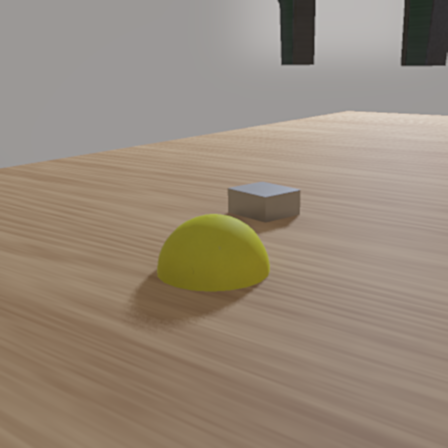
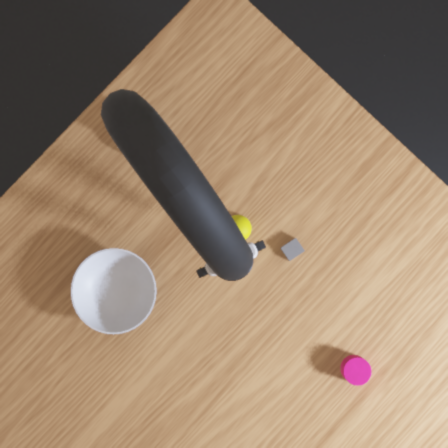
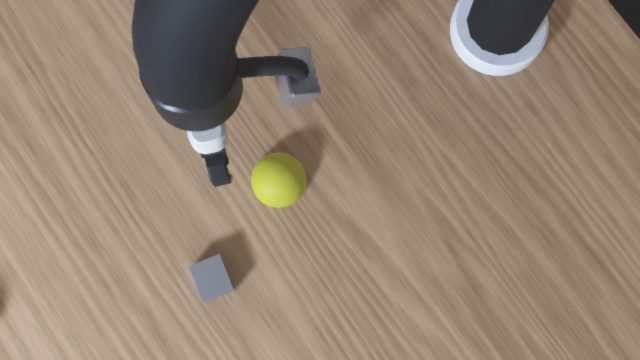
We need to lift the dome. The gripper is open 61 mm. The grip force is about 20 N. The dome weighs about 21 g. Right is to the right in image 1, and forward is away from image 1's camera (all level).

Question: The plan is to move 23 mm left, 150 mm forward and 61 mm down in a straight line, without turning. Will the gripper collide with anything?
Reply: No
